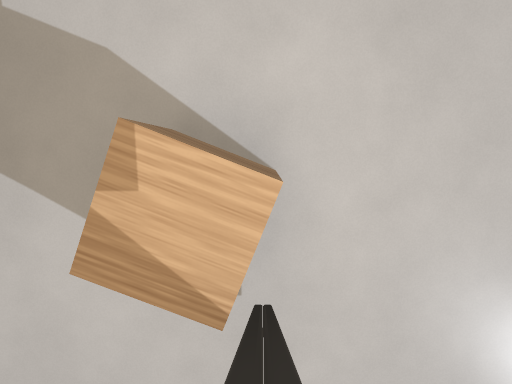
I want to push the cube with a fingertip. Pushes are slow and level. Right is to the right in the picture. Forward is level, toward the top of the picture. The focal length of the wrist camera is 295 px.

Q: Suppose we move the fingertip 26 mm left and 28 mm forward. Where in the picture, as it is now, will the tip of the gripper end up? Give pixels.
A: [202, 254]

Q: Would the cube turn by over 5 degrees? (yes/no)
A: yes
